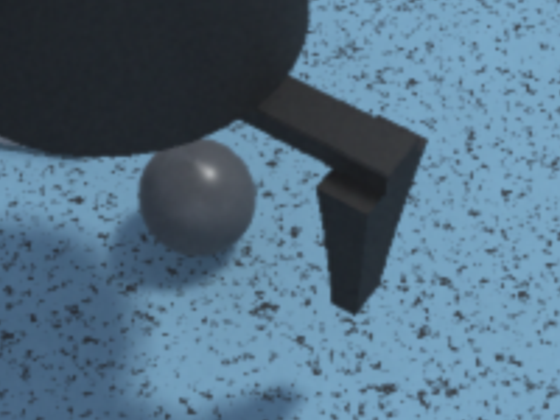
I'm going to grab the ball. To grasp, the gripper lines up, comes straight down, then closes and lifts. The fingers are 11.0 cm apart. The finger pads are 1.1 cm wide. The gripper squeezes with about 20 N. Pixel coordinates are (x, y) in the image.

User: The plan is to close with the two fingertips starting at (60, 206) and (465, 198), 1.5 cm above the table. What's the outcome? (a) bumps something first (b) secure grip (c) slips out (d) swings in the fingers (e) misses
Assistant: b
